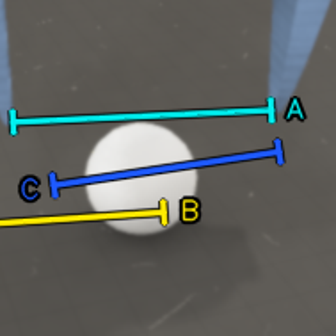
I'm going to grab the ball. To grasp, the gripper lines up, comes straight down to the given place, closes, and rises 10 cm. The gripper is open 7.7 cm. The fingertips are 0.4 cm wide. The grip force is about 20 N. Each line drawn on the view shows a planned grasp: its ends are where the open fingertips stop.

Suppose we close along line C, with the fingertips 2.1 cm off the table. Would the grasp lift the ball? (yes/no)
yes
